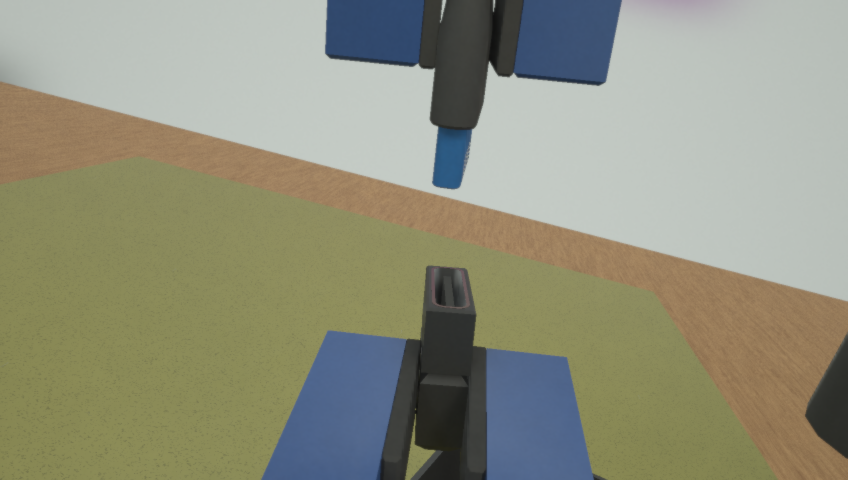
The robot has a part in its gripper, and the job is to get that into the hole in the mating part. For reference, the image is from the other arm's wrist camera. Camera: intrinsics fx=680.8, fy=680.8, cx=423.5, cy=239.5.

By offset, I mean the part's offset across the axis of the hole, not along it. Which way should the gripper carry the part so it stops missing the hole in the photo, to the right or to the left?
It should carry it to the right.

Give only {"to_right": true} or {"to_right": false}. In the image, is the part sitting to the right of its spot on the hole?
{"to_right": false}

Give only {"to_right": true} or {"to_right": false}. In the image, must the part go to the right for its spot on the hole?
{"to_right": true}

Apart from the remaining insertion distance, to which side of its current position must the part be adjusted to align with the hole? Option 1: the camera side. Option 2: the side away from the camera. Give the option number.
1

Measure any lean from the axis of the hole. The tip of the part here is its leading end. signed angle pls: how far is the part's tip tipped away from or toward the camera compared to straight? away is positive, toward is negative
+8°

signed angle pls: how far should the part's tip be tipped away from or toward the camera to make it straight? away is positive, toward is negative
-8°
